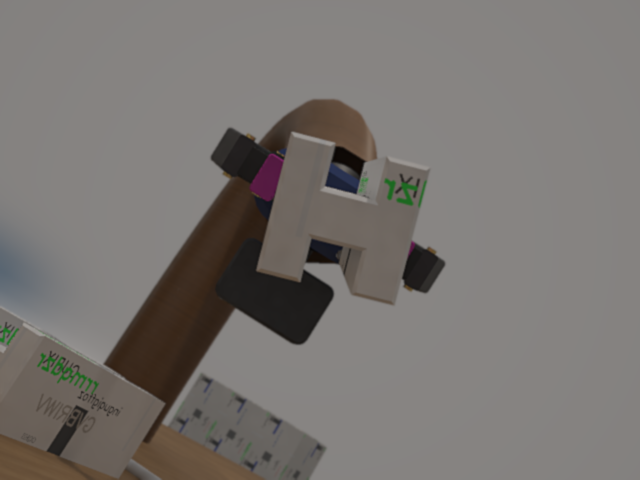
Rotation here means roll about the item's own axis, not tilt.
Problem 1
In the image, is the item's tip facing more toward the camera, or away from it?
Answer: Toward
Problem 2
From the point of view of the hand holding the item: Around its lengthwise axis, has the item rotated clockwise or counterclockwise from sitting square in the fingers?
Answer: Clockwise
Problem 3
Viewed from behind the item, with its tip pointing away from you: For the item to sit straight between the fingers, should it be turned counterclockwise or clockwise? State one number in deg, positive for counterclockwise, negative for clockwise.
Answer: 18
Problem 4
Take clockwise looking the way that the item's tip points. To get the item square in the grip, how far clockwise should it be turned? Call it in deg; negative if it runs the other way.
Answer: -18
